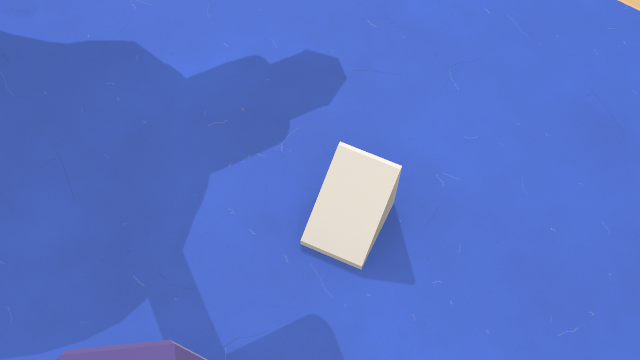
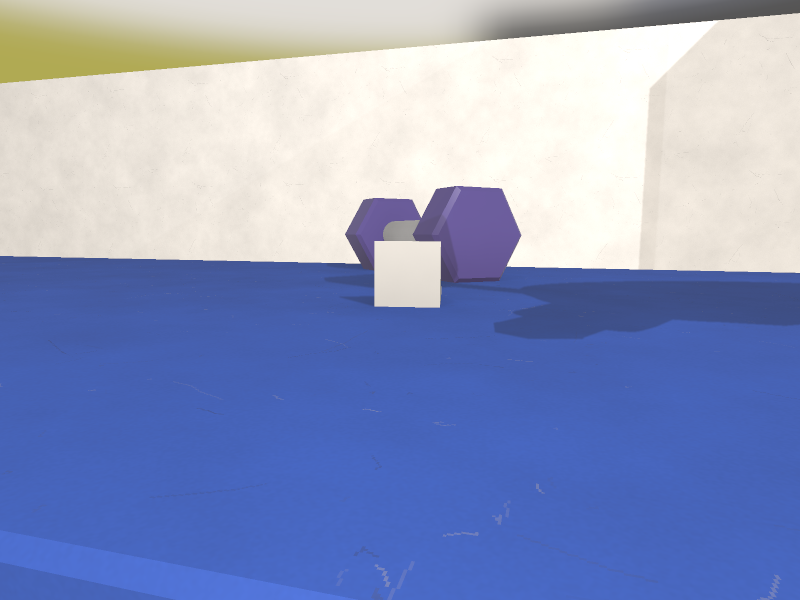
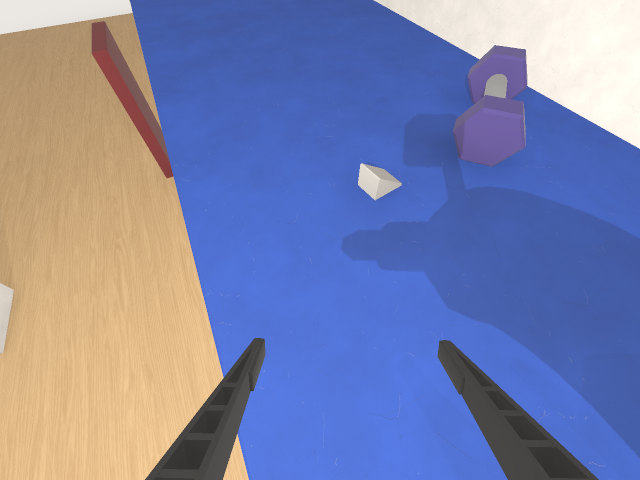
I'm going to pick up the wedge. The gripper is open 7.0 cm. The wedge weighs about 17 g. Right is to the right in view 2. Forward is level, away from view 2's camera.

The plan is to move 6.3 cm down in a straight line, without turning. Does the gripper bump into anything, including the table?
No
